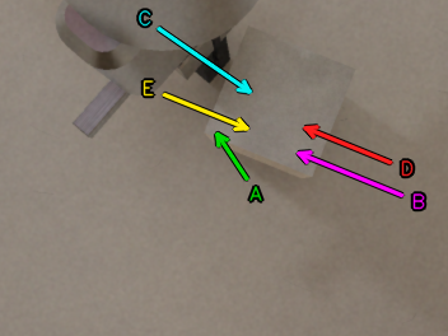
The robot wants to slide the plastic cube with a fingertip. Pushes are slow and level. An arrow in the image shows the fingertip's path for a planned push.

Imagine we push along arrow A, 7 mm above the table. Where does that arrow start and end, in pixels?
From (246, 178) to (217, 134)

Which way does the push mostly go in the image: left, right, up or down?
up

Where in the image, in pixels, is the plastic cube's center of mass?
(277, 109)

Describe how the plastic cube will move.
It slides, and turns clockwise by about 20° (seen from above).
